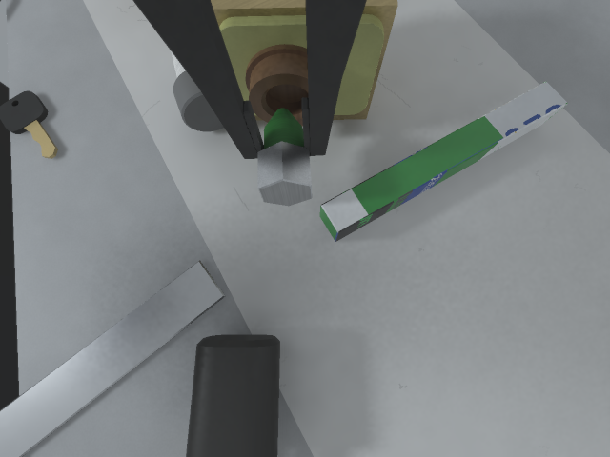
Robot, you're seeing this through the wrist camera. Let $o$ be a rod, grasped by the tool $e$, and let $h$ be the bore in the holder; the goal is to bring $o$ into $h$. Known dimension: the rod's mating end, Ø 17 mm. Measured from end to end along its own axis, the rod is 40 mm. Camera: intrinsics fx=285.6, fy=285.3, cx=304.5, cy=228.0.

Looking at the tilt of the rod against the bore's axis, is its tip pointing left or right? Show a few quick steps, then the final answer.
Tip at (282, 112)
30 mm back along its center line: (285, 171)
If it were straight, that would be at (280, 174)
The difference has a component of 4.8 px right
At about 2.44 px/mm, that's 4.8 / 2.44 = 2.0 mm
Its back end leans asin(2.0 / 30) = 4° that way, so its tip points left
Answer: Left
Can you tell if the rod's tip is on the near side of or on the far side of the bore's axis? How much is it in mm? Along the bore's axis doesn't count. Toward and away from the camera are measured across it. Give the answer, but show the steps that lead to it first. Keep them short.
Tip at (282, 112), bore at (287, 104)
Gap along the axis ≈ 1.6 mm
Pushed straight in, it lands at (282, 109)
Its miss has a component of 6.0 px to the far side
Scale that way ≈ 1.53 px/mm
Offset = 6.0 / 1.53 = 3.9 mm
Answer: Far side, 3.9 mm
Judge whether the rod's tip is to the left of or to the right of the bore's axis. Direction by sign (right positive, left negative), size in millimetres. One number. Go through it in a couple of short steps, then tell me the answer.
Tip at (282, 112), bore at (287, 104)
Gap along the axis ≈ 1.6 mm
Pushed straight in, it lands at (282, 109)
Its miss has a component of 4.7 px left
Scale that way ≈ 2.29 px/mm
Offset = 4.7 / 2.29 = 2.1 mm
Answer: -2.1
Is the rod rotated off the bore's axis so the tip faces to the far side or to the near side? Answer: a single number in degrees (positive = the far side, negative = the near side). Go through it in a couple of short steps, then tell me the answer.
If it were straight, the rod would be seen about 53° from end-on
It's seen about 48° from end-on
Its back end leans 53 - 48 = 5° to the near side, so its tip points to the far side
Answer: +5
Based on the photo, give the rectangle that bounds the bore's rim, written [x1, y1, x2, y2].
[265, 87, 310, 118]
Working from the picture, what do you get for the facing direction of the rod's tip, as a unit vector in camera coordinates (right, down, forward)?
[-0.06, -0.94, 0.33]
